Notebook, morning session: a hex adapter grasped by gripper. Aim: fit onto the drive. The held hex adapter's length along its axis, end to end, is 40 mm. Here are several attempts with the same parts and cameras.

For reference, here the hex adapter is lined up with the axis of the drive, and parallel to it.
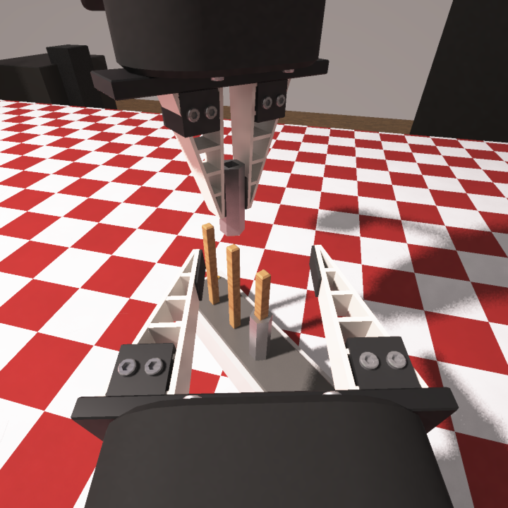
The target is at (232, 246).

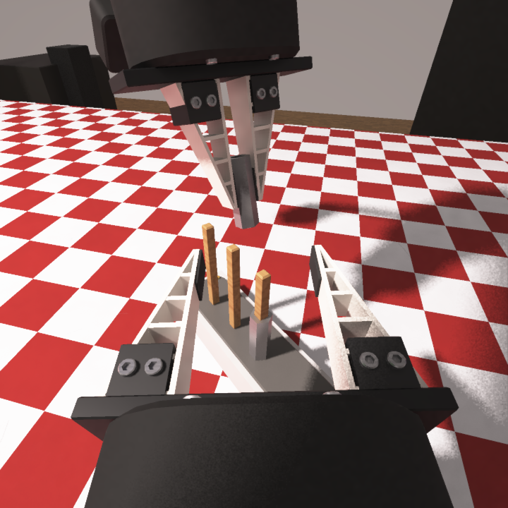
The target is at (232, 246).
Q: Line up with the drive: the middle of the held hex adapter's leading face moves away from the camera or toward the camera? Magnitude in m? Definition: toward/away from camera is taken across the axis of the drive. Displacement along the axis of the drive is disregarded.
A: toward, 0.0061 m
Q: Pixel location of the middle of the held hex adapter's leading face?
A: (247, 224)
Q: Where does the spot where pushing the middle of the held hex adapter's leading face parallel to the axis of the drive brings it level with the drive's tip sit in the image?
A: (247, 240)
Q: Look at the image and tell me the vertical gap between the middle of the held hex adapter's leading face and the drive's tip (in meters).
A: 0.0119 m

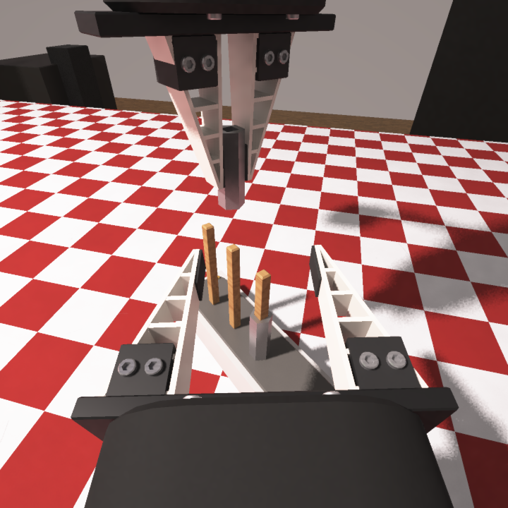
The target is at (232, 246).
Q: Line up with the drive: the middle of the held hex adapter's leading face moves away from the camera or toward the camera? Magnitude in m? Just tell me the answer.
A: 0.0000 m
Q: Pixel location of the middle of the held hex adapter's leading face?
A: (231, 204)
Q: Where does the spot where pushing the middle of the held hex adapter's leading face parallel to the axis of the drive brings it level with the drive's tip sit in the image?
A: (232, 246)
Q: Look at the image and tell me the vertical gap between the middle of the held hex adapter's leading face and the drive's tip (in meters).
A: 0.0294 m

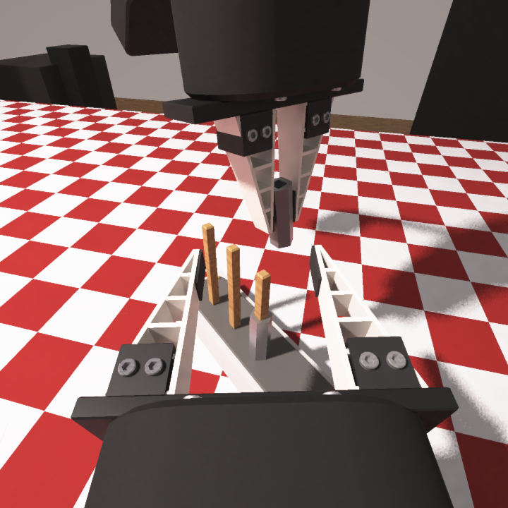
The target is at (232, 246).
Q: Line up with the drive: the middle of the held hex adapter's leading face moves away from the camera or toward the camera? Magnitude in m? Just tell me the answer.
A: toward, 0.0034 m
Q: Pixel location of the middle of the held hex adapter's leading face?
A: (281, 241)
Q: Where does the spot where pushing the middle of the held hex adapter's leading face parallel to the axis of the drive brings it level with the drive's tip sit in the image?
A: (281, 245)
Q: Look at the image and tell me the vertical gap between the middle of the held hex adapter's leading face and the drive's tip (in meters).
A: 0.0029 m

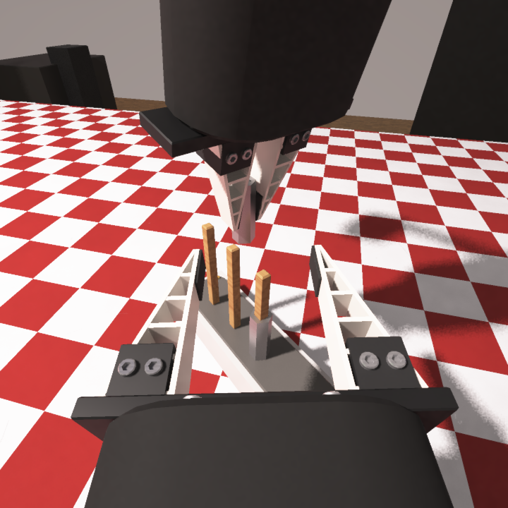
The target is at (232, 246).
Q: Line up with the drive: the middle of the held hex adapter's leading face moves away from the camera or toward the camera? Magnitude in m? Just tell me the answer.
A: toward, 0.0088 m
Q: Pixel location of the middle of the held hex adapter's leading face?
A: (243, 237)
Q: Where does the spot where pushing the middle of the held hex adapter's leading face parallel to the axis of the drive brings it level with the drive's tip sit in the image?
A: (243, 238)
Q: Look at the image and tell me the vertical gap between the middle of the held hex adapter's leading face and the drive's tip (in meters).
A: 0.0005 m
